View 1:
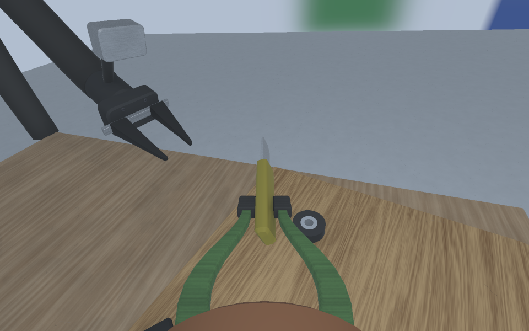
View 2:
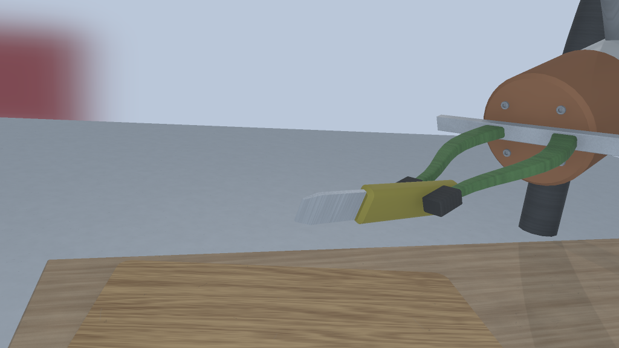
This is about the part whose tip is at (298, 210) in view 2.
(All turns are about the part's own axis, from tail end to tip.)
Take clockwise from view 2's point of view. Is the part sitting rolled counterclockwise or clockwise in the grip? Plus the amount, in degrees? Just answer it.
22° clockwise

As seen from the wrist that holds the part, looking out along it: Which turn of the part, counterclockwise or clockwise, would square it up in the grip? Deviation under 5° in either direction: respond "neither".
Clockwise

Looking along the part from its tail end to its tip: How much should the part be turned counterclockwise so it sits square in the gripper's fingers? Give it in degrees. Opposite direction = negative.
-22

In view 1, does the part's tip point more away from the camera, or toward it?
Away

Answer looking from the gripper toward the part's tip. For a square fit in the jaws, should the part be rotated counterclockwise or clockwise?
Clockwise
